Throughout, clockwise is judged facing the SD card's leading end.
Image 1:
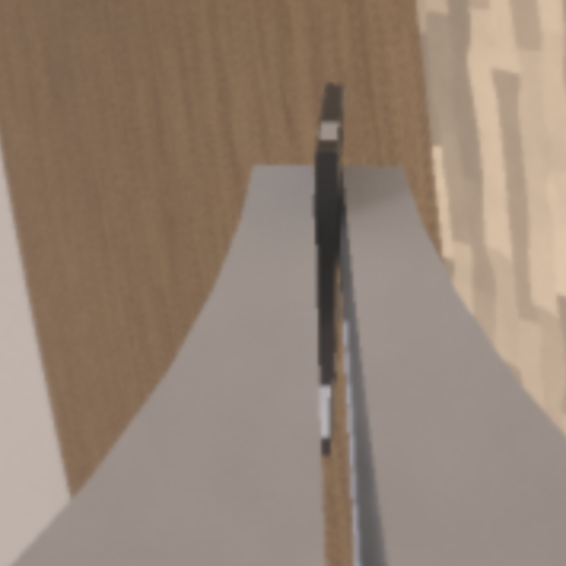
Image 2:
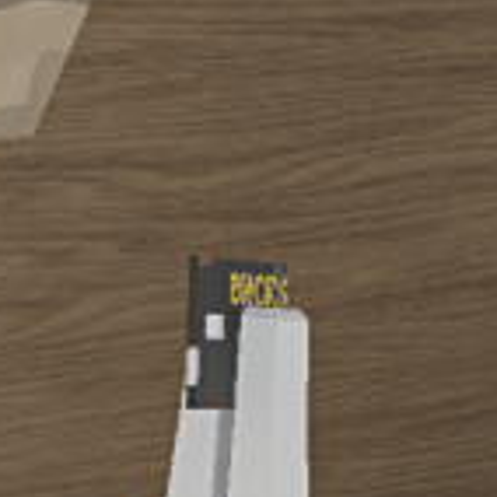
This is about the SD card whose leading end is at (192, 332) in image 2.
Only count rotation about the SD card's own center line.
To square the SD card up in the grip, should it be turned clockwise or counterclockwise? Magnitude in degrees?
3 degrees clockwise
